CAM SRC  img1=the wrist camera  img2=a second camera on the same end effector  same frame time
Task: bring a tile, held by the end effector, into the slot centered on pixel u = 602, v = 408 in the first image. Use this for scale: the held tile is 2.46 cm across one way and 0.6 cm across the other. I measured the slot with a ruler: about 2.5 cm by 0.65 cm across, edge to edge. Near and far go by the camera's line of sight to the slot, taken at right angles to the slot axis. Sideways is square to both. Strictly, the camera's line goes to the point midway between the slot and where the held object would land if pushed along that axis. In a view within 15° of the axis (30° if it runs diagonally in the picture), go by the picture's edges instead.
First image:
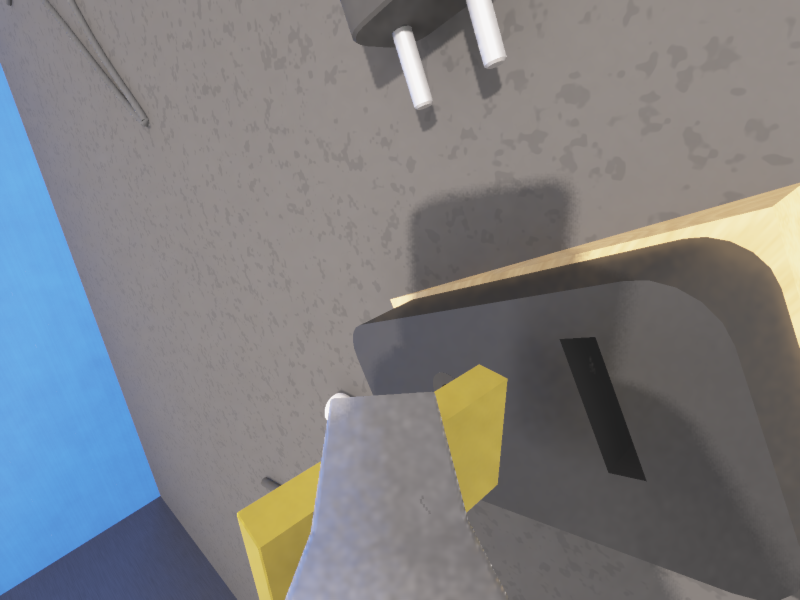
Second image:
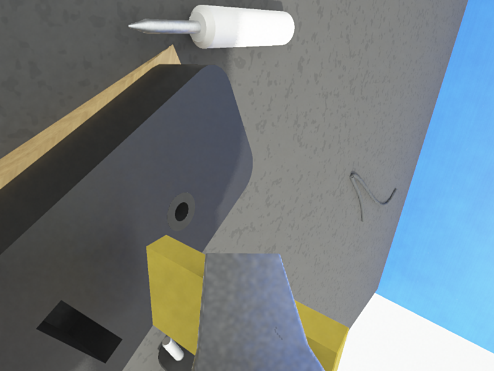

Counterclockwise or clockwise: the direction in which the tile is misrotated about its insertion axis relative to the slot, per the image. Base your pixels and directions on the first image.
clockwise

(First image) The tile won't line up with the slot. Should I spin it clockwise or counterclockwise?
Spin it 27.0° counterclockwise.

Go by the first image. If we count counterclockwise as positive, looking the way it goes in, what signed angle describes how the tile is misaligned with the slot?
-27.0°

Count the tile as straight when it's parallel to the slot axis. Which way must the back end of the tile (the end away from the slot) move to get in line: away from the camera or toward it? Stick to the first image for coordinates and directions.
Away from the camera

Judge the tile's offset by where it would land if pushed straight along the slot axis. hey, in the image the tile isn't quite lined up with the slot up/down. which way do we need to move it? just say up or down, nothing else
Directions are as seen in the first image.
down

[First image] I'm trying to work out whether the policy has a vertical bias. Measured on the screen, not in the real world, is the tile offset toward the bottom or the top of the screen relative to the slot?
Top

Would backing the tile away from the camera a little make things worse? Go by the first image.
Yes
